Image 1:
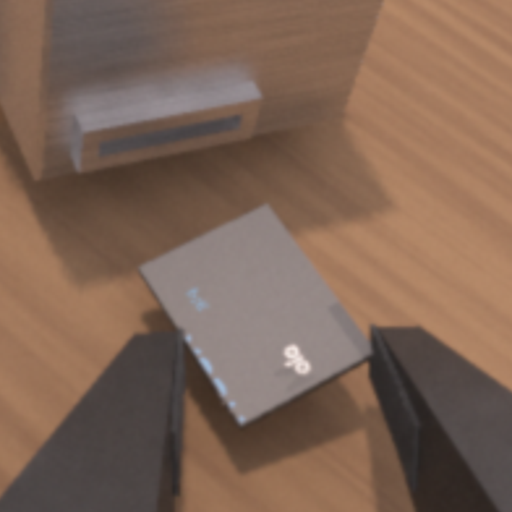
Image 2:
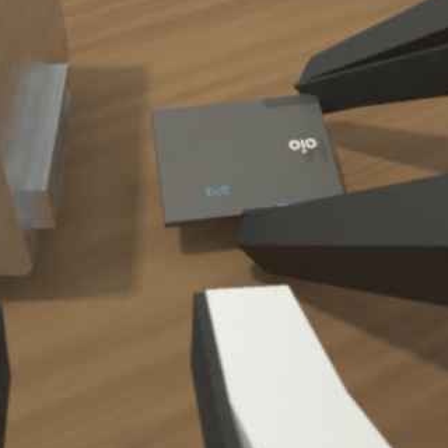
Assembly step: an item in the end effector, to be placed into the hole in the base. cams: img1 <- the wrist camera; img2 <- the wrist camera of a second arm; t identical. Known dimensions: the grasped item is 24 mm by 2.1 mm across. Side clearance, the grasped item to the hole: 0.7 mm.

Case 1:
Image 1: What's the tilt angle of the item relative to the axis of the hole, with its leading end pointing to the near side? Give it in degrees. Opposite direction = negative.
3.0
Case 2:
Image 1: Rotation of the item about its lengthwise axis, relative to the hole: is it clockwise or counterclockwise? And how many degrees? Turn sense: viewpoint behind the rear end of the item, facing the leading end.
11.7° counterclockwise
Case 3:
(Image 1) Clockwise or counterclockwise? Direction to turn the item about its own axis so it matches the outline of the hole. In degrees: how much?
11.7° clockwise
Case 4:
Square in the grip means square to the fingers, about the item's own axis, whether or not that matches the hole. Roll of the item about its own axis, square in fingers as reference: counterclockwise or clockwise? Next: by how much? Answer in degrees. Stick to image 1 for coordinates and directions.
0.3° clockwise
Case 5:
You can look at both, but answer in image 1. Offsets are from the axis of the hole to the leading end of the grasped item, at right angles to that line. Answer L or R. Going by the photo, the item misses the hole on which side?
L
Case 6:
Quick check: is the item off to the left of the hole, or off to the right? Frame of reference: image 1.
It's off to the left.
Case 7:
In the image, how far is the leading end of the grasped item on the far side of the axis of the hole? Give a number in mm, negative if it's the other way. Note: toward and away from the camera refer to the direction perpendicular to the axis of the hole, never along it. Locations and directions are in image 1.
6.1
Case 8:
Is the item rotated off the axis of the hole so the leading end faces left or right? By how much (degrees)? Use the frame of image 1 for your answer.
6.3° left
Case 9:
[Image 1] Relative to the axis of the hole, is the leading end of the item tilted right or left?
Left
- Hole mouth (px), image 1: (171, 135)
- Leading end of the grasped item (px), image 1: (203, 237)
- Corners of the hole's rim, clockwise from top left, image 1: (99, 142), (242, 113), (238, 128), (98, 157)
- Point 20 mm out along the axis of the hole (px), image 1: (220, 226)
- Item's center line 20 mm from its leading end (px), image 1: (268, 331)
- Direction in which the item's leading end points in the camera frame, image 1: [-0.51, -0.75, 0.42]
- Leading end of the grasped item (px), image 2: (157, 167)
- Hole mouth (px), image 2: (61, 141)
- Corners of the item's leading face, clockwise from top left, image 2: (150, 110), (164, 222), (164, 228), (150, 117)
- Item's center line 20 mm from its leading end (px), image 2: (265, 155)
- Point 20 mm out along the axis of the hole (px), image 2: (175, 138)
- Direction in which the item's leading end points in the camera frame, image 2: [-0.99, 0.11, -0.04]
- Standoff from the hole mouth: 16.5 mm
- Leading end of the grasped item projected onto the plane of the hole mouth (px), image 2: (67, 168)
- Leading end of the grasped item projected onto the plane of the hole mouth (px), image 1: (164, 164)
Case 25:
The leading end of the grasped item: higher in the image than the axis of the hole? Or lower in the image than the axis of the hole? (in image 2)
Lower
